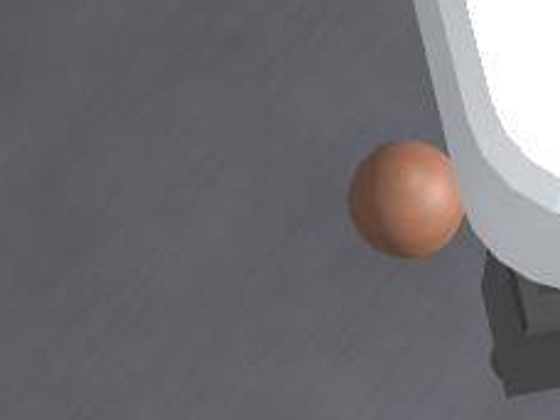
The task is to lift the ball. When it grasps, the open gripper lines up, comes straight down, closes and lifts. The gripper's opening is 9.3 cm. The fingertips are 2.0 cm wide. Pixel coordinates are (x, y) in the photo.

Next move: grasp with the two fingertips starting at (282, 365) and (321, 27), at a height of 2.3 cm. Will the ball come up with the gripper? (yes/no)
no
